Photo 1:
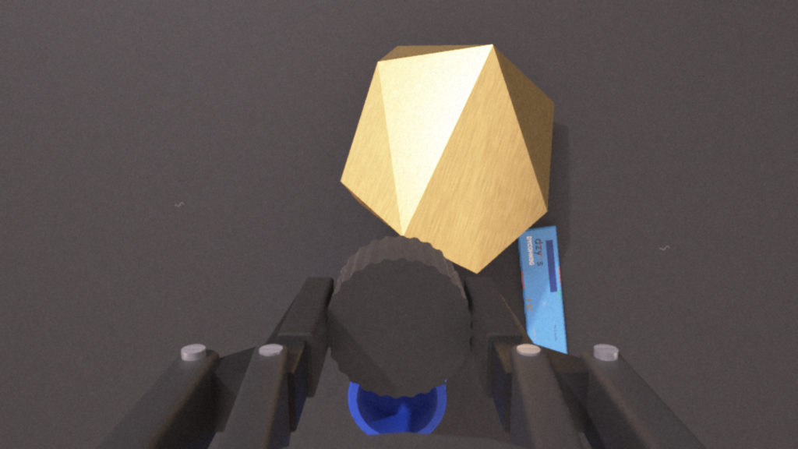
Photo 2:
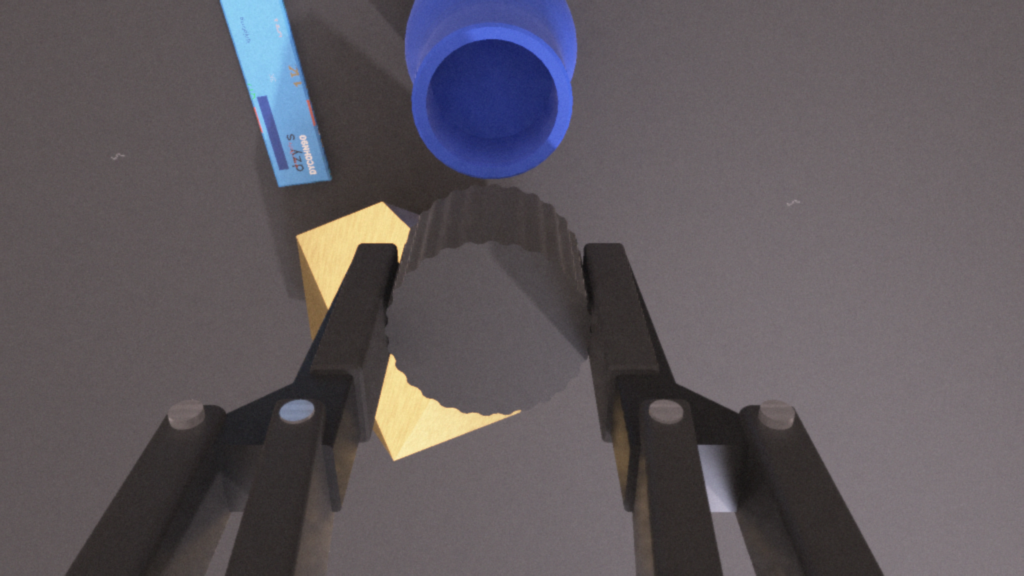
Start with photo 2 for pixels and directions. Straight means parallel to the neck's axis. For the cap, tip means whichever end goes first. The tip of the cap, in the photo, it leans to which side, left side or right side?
right

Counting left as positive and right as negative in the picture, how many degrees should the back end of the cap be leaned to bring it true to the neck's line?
-2°

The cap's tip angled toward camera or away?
away

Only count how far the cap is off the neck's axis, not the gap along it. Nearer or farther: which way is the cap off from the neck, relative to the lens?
Farther

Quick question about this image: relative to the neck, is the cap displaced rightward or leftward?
It's displaced leftward.

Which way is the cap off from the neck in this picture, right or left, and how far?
Left, 0.6 mm
